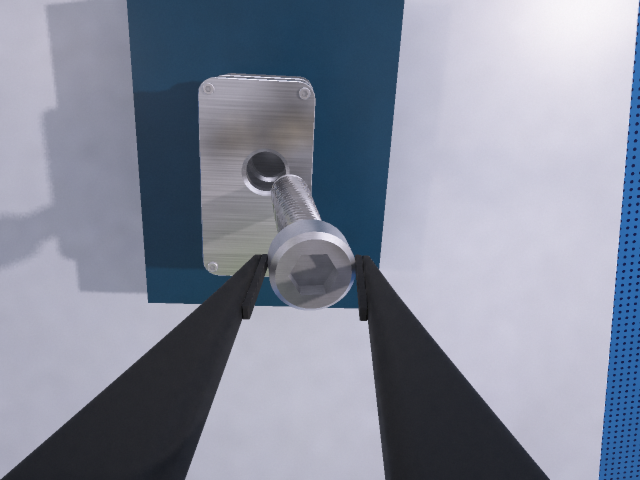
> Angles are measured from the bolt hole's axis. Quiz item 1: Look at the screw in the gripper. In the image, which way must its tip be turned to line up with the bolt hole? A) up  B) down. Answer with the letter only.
B
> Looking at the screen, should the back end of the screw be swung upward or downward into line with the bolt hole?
upward
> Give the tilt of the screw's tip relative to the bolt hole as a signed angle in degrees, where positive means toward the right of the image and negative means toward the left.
-6°
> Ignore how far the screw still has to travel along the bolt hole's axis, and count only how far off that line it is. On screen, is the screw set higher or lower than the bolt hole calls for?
lower
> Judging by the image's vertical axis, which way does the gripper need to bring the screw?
Up
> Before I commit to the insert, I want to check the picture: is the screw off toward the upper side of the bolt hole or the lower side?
It's off toward the lower side in the picture.
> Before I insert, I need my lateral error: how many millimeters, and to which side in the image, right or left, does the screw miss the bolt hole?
12 mm, right
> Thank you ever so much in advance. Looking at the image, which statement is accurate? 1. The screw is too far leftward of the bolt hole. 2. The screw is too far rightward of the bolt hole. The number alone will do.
2
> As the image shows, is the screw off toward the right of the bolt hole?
Yes
